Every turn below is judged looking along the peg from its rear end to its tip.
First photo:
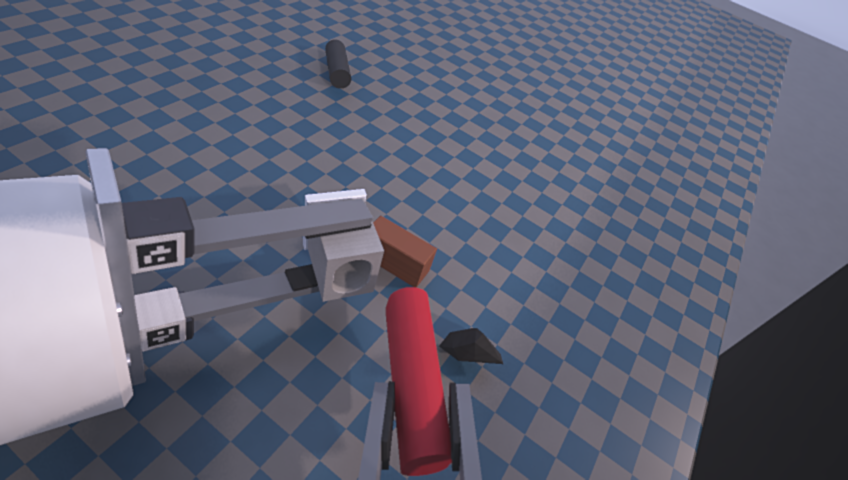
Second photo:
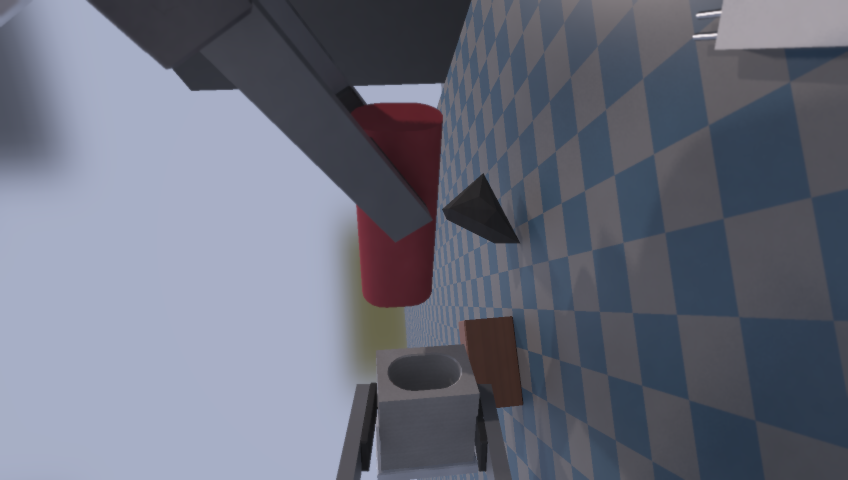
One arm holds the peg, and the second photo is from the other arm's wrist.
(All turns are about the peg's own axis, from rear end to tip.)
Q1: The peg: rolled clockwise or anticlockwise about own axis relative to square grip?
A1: Clockwise
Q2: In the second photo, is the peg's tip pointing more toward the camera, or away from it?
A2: Away
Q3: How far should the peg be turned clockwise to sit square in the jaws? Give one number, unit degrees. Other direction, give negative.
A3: -13
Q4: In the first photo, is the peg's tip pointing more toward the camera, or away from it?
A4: Away
